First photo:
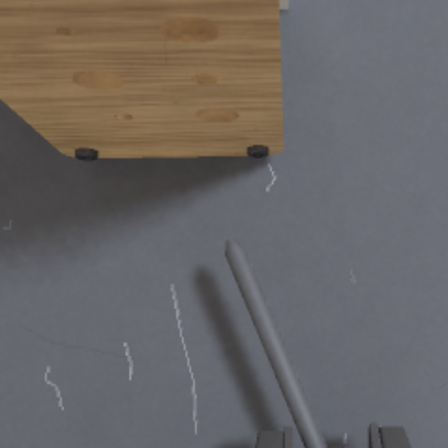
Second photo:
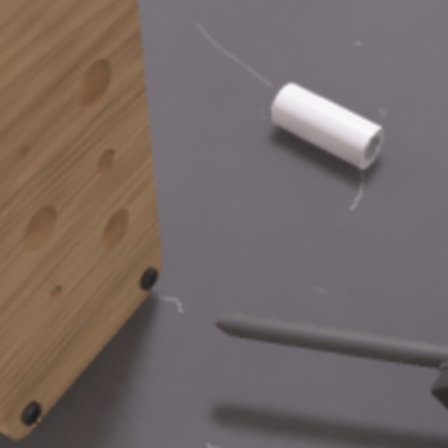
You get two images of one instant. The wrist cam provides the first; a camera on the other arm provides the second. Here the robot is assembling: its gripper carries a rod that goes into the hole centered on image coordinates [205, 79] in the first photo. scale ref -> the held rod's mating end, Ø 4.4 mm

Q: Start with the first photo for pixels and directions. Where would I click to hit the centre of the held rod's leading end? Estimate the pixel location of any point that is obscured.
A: (230, 239)
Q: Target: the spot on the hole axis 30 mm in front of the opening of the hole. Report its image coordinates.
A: (214, 269)
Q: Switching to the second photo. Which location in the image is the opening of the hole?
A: (105, 161)
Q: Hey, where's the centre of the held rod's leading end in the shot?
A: (217, 321)
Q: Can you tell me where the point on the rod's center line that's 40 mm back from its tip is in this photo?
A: (443, 357)
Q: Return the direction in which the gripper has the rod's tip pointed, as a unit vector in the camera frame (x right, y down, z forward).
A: [-0.98, -0.14, 0.17]
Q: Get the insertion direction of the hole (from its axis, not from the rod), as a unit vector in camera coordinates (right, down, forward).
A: [-0.84, -0.36, 0.41]
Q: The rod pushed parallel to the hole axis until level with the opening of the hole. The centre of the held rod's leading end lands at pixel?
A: (123, 273)
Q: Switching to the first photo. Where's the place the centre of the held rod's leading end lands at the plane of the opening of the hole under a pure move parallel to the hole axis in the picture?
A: (225, 137)
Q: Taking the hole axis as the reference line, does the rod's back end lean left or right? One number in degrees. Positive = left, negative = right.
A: -20
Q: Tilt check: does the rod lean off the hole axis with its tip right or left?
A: Left
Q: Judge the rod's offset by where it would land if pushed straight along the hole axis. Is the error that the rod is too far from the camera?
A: Yes
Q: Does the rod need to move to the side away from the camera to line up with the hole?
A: No
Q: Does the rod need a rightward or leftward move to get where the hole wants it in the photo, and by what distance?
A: Leftward, 3.0 mm
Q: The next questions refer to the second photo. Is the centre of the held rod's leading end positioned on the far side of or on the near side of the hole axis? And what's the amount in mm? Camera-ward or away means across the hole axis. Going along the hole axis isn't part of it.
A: Far side, 25.2 mm
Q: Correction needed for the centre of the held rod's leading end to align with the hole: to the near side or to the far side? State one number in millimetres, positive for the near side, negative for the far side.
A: +25.2
